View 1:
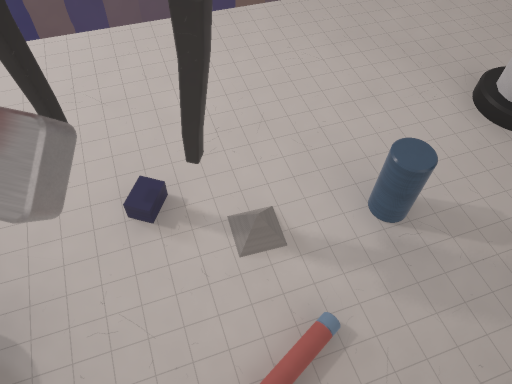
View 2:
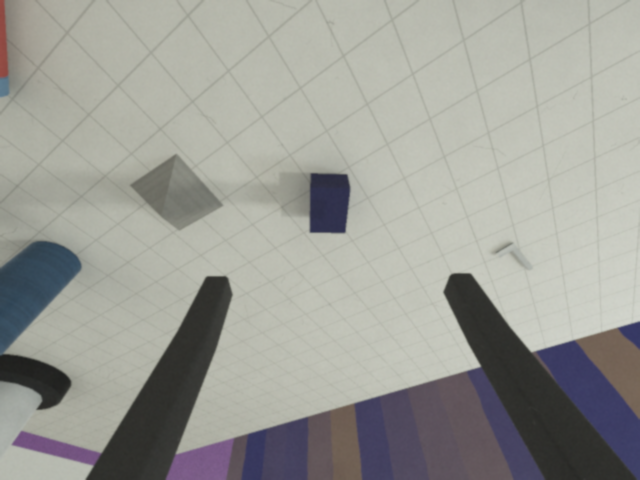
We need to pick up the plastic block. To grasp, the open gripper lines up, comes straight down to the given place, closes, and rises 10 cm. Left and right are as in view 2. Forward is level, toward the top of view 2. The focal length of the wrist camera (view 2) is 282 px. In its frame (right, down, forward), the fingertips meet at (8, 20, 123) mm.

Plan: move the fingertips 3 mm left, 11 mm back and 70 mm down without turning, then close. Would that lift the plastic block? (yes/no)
yes
